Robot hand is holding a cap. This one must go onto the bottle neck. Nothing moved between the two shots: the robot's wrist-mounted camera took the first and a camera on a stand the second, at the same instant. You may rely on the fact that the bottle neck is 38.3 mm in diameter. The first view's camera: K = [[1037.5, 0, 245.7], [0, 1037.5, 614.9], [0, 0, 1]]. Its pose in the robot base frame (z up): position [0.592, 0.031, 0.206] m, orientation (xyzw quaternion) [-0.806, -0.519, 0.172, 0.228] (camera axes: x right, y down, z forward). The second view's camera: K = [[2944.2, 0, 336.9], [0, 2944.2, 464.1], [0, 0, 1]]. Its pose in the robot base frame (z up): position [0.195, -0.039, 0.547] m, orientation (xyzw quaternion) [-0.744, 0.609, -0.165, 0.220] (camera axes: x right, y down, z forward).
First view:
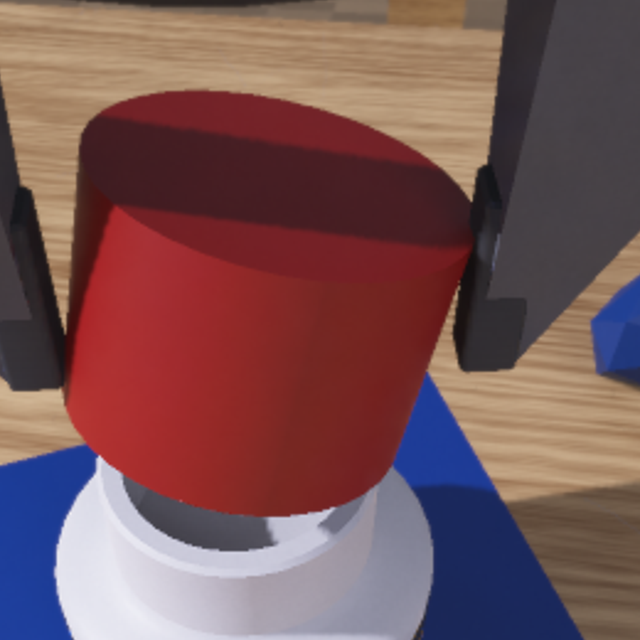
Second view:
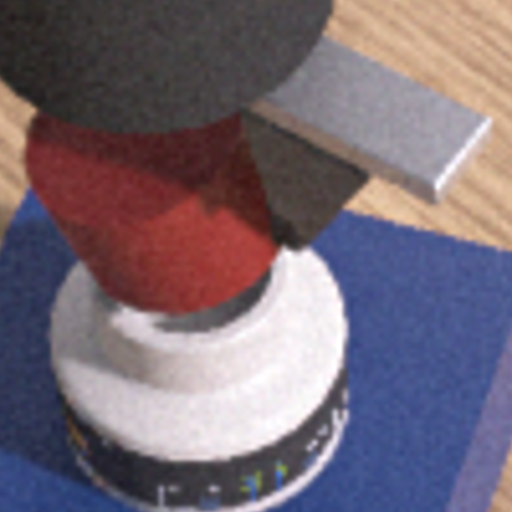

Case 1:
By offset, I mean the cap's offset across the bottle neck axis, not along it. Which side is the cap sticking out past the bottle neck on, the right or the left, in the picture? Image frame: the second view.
right

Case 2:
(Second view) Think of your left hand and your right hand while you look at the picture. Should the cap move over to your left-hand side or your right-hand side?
It should move over to the left-hand side.

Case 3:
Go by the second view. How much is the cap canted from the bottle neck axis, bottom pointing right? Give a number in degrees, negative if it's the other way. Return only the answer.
17

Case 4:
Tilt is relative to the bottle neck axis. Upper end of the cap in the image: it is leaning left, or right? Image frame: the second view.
left

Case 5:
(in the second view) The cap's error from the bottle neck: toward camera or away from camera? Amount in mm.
Away from camera, 1.5 mm.
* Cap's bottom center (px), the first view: (233, 404)
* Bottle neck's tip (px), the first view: (237, 457)
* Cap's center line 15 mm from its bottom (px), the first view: (257, 295)
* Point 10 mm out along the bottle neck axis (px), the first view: (233, 404)
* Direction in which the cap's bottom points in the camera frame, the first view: [-0.19, 0.68, 0.71]
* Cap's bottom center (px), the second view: (191, 219)
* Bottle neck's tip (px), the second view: (190, 265)
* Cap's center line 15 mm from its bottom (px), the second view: (162, 172)
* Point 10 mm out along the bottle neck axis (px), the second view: (186, 233)
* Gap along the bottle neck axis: 12.0 mm
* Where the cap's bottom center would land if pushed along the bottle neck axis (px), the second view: (195, 257)
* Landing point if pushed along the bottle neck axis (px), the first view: (238, 468)

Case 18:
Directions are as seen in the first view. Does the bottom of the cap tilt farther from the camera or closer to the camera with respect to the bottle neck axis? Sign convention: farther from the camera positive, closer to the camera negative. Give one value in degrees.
-10

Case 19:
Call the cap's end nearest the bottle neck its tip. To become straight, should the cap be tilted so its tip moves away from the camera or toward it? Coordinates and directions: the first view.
It should be tilted so its tip moves away from the camera.
